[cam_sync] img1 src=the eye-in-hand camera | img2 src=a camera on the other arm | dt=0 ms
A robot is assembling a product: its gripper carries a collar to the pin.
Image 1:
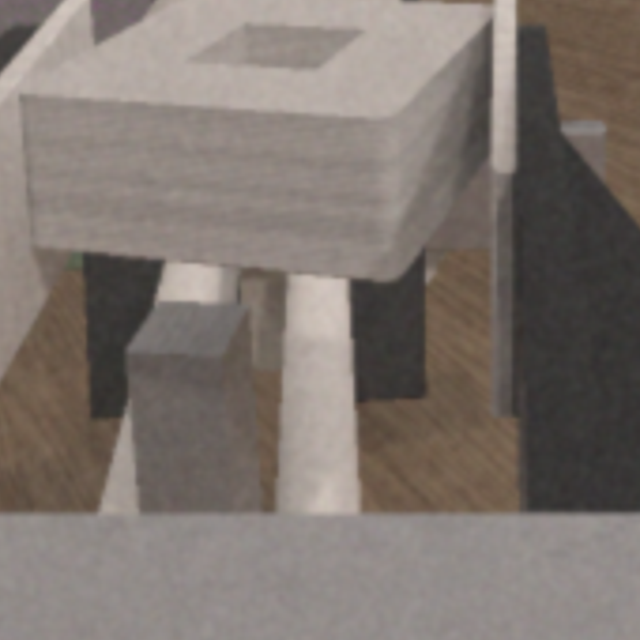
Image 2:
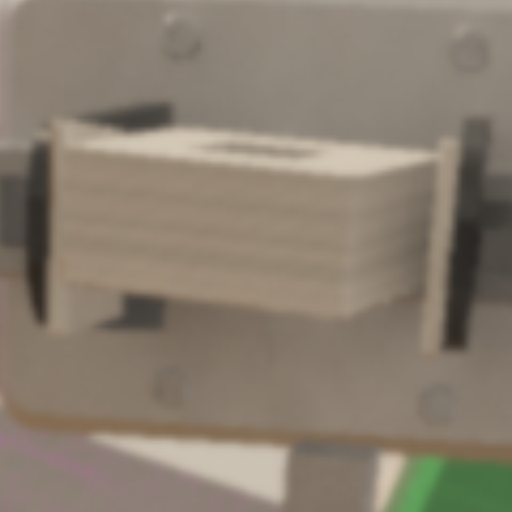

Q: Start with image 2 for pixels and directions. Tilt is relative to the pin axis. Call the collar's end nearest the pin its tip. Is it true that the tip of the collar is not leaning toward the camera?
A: Yes

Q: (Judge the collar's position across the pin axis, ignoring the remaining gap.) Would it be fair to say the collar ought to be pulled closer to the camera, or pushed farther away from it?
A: pulled

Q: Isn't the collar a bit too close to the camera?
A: No

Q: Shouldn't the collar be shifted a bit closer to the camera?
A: Yes

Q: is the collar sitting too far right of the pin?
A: no

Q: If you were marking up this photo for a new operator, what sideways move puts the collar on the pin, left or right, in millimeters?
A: Right, 8 mm
